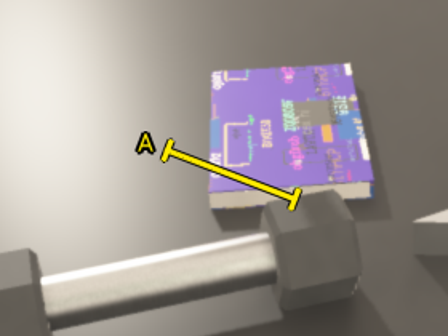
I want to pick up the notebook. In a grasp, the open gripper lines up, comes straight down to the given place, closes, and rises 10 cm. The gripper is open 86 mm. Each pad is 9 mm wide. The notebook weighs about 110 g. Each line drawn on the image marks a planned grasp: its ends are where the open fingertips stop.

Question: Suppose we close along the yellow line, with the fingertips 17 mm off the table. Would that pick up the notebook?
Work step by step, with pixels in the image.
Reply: Open fingertips: (167, 150) and (294, 199)
Way in: clear.
Between the pads: nothing. They close 6 mm short of it.
Answer: No
